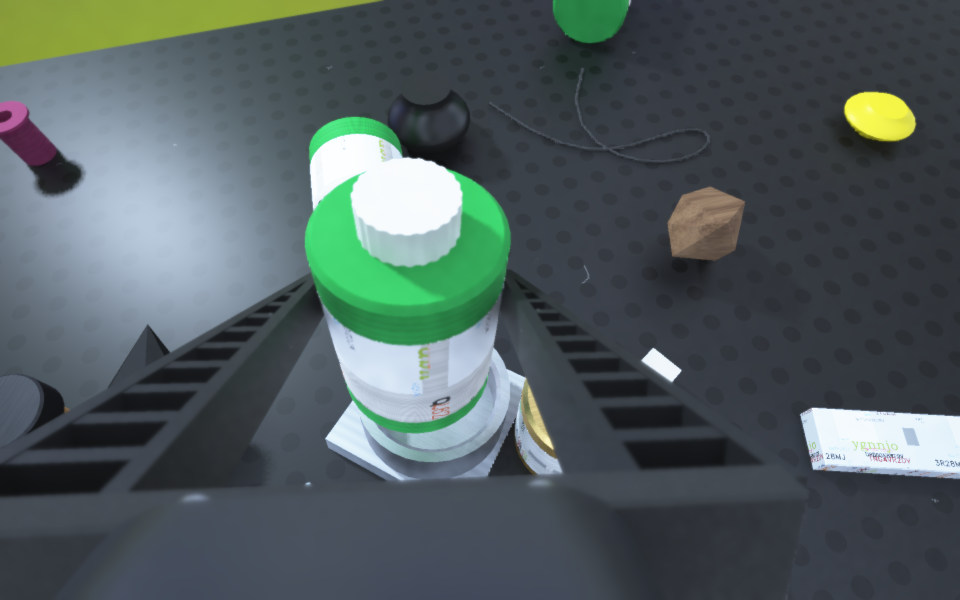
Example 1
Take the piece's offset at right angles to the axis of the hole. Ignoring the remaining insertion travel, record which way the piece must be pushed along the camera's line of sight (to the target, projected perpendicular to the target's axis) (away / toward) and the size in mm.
Away, 13.4 mm

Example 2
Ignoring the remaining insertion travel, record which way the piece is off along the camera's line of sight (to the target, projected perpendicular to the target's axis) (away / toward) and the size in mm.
Toward, 13.4 mm

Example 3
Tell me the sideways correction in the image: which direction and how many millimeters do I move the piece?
Right, 6.5 mm

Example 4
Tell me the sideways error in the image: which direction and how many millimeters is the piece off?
Left, 6.5 mm
